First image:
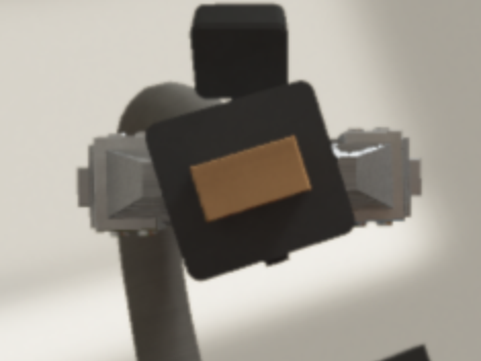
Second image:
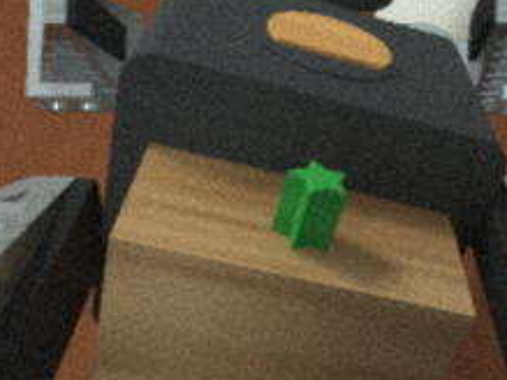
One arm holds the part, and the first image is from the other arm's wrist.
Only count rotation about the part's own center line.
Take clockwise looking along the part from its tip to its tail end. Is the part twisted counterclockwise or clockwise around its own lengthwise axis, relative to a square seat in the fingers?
counterclockwise
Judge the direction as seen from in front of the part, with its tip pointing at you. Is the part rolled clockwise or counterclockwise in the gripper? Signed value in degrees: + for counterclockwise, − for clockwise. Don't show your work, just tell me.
+16
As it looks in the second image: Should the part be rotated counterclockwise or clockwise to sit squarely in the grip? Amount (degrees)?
16 degrees counterclockwise
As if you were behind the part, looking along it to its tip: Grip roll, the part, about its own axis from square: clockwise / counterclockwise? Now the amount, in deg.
16 degrees clockwise
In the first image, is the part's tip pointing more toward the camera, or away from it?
toward
